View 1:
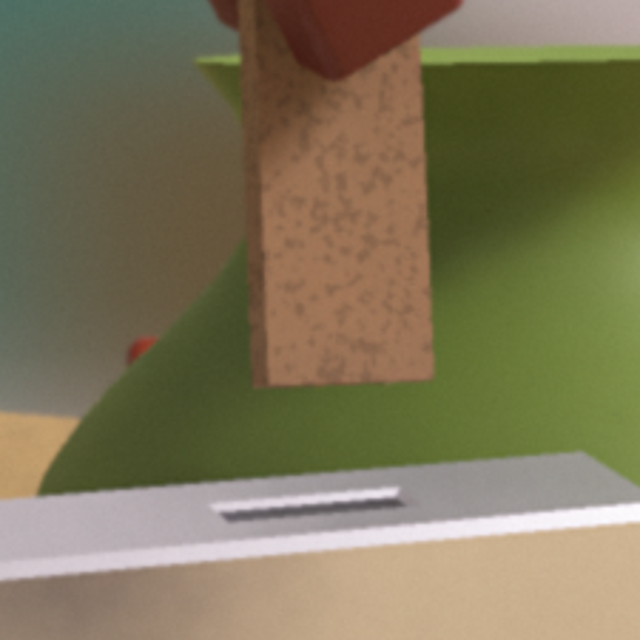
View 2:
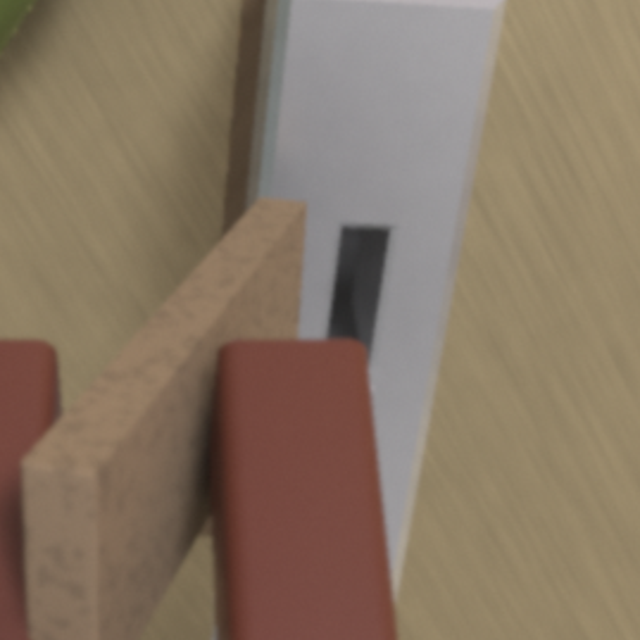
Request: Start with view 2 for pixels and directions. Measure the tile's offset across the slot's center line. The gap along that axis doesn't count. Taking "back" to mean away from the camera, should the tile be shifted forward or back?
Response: back
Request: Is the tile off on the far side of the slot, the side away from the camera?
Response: No
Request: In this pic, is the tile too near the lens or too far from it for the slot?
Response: Too near
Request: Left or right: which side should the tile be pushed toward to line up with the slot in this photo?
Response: right
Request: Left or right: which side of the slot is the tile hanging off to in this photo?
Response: left
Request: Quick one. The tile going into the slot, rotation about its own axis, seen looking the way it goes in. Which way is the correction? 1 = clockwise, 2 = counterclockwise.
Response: 1
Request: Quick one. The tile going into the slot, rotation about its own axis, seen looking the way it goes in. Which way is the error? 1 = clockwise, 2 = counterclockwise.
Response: 2
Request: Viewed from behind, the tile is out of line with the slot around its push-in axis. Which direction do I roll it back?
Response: Clockwise
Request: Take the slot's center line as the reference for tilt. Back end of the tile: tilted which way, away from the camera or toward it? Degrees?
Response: Toward the camera, 5°
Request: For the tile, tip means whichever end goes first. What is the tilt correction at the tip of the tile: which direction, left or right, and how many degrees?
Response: Left, 13°
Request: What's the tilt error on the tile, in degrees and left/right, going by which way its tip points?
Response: 13° right
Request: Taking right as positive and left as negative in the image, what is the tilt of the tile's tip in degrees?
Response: 13°
